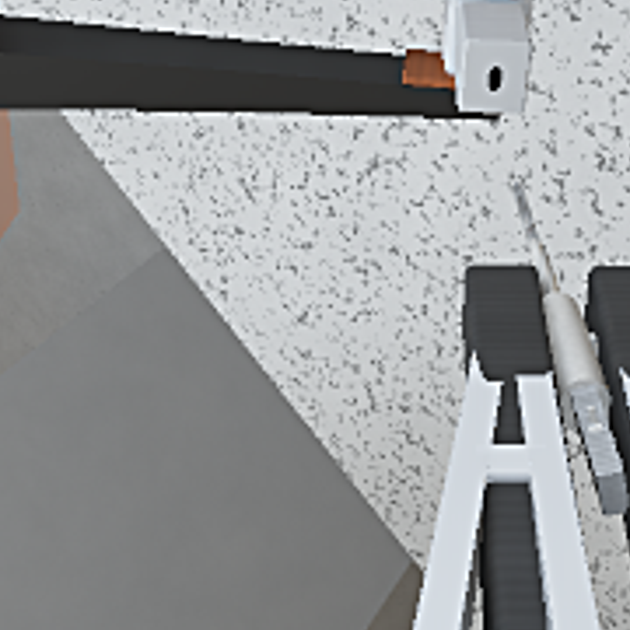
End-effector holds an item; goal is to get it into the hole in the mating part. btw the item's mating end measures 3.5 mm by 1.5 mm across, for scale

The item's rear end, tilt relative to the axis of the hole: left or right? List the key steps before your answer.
Leading end at [518, 193]
30 mm back along its center line: [571, 359]
If it were straight, that would be at [546, 361]
The difference has a component of 24.4 px right
At about 9.91 px/mm, that's 24.4 / 9.91 = 2.5 mm
Its rear end leans asin(2.5 / 30) = 5° that way, so its leading end points left
=> Right

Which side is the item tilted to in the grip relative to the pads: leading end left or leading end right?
Left

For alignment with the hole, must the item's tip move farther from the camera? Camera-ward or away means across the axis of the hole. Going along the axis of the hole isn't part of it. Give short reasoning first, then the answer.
Leading end at [518, 193], hole at [495, 78]
Gap along the axis ≈ 19.8 mm
Pushed straight in, it lands at [505, 113]
Its miss has a component of 36.0 px farther from the camera
Scale that way ≈ 6.2 px/mm
Offset = 36.0 / 6.2 = 5.8 mm
=> No
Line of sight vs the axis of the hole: 29 degrees
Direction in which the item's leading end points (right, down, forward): [-0.08, -0.44, 0.89]
